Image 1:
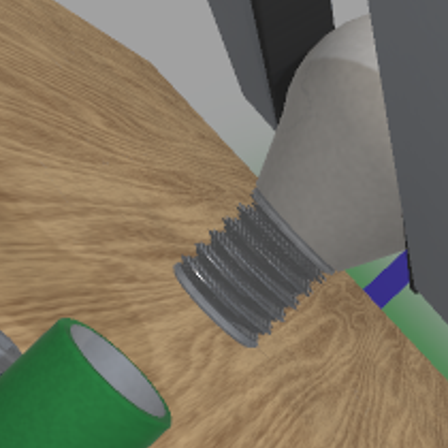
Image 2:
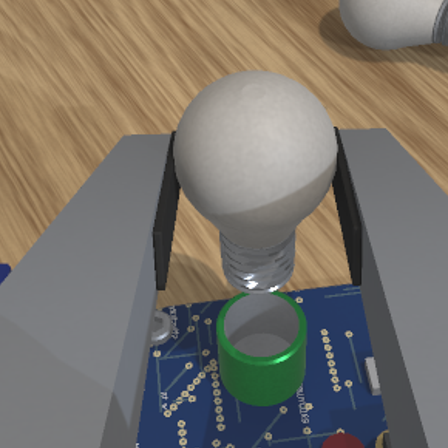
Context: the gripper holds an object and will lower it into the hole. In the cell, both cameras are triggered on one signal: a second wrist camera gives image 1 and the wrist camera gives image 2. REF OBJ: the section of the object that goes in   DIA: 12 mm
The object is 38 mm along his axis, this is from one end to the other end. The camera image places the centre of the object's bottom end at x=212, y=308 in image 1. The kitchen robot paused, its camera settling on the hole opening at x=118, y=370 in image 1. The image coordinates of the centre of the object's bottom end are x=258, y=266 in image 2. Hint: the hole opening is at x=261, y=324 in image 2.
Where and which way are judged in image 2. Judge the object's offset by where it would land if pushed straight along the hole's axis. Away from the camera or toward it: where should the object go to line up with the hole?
Toward it
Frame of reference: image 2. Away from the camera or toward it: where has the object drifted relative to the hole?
Away from it
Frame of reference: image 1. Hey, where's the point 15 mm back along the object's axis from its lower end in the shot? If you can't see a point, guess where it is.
x=319, y=208
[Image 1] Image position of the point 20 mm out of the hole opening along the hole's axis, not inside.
x=263, y=233
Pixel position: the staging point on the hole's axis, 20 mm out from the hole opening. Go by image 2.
x=259, y=247
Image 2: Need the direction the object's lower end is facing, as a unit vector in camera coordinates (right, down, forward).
[0.02, 0.74, 0.68]
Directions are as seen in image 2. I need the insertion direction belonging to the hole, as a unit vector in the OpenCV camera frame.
[0.02, 0.74, 0.68]
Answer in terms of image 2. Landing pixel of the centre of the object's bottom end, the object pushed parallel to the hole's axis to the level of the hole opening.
x=259, y=305
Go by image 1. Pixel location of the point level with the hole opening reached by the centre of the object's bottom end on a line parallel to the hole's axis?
x=138, y=379
